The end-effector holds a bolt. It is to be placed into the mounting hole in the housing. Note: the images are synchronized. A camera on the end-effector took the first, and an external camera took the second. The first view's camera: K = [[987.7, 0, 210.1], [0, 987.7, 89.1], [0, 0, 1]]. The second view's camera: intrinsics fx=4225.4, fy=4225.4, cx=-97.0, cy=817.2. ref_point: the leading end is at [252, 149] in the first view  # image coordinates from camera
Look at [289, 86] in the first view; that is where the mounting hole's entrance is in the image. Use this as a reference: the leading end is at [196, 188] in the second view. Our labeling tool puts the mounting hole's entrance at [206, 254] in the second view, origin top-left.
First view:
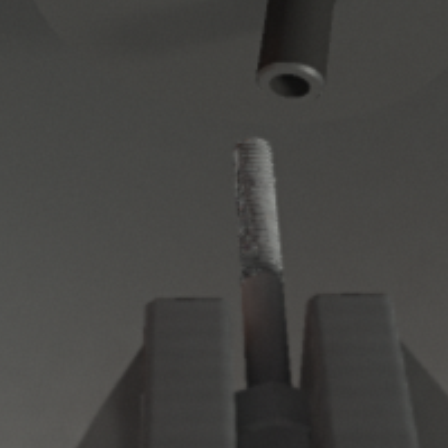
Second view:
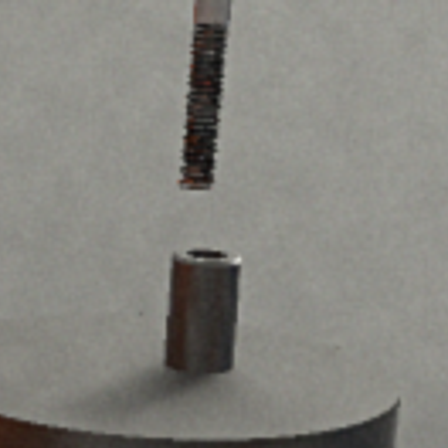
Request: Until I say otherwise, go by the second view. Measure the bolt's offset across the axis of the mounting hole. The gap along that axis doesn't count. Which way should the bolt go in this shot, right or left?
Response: It should go right.

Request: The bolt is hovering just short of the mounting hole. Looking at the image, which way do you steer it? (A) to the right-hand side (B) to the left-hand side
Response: A

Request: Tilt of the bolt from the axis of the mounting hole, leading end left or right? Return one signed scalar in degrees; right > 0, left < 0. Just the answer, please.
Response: -1.0

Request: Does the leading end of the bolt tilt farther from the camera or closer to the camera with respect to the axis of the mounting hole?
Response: Closer

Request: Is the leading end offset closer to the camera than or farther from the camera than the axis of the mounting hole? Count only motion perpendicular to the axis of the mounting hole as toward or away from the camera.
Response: Closer

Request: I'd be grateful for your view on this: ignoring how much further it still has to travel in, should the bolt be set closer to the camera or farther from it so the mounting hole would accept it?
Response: farther
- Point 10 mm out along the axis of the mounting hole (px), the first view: [279, 166]
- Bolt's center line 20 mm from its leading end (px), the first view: [263, 313]
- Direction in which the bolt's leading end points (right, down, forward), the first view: [-0.02, -0.69, 0.72]
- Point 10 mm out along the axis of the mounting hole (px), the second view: [213, 161]
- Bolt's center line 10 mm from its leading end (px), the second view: [204, 93]
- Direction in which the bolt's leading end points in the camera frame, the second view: [-0.08, 0.99, 0.09]
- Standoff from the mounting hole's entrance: 7.6 mm
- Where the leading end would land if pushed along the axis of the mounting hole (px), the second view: [191, 259]
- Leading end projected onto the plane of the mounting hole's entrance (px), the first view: [261, 90]
